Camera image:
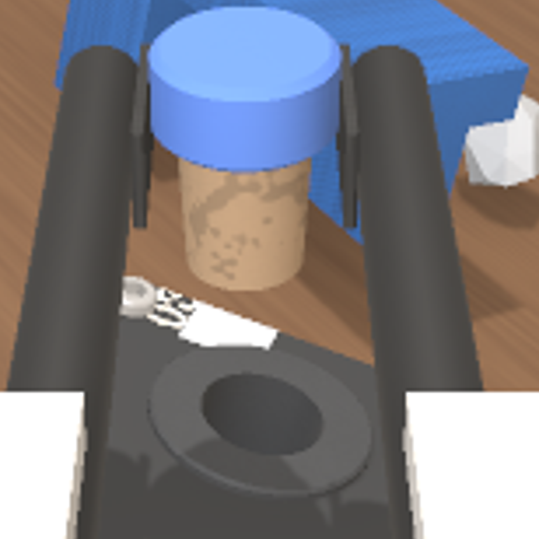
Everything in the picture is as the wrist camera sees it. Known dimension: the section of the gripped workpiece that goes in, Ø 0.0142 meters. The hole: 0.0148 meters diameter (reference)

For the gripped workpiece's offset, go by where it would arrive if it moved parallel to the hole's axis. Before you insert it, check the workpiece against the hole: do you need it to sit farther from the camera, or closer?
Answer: Farther
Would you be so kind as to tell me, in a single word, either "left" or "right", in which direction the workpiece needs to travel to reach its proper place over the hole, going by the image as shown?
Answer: right
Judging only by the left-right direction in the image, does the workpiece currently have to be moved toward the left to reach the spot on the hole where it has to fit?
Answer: No
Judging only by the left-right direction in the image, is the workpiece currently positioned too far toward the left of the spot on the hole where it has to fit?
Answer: Yes
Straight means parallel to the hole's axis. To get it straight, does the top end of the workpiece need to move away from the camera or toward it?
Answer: Away
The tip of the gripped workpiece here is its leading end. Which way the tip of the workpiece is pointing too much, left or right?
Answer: It points too much to the right.
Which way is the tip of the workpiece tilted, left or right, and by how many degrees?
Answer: Right, 11.2 degrees
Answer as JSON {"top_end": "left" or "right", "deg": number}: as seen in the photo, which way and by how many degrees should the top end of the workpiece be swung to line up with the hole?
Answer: {"top_end": "right", "deg": 11.2}
